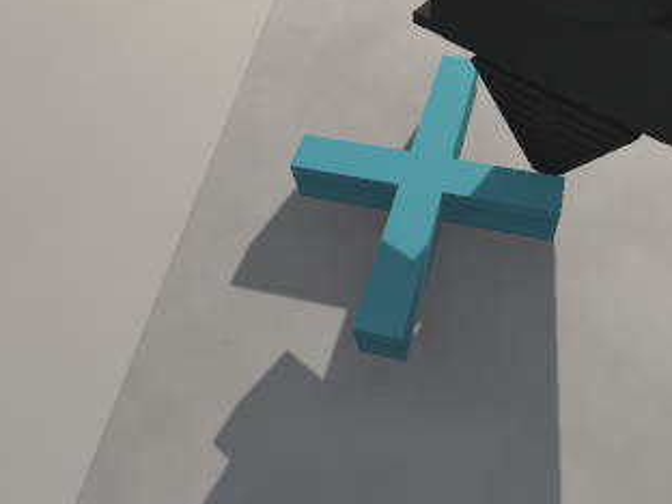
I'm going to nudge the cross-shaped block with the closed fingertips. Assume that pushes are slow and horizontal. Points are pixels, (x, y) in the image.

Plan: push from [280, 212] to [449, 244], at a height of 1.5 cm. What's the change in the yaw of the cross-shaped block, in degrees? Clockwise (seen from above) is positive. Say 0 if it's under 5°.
-25
